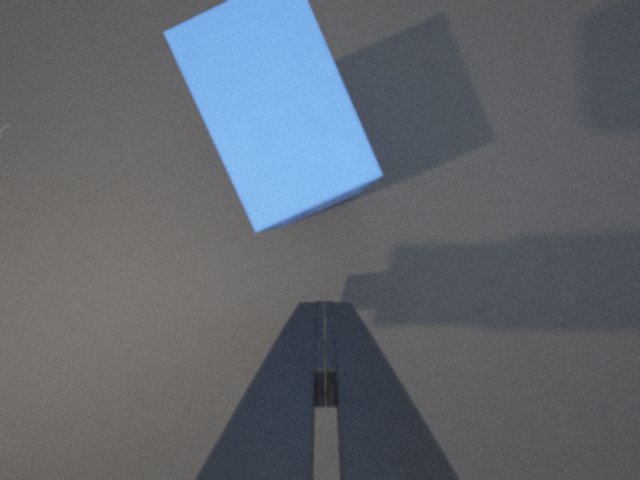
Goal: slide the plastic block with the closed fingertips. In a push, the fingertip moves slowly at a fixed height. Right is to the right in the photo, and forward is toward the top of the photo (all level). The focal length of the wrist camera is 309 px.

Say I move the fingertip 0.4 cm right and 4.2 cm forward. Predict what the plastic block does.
It slides, and turns counterclockwise by about 20° (seen from above).
